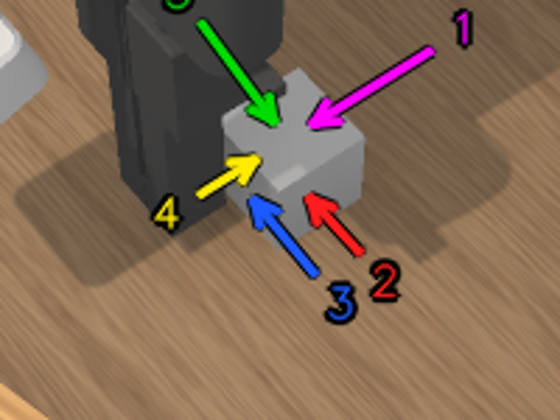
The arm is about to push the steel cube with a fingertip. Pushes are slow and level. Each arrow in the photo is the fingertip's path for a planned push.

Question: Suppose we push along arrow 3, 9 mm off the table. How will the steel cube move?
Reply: It slides, and turns clockwise by about 35° (seen from above).
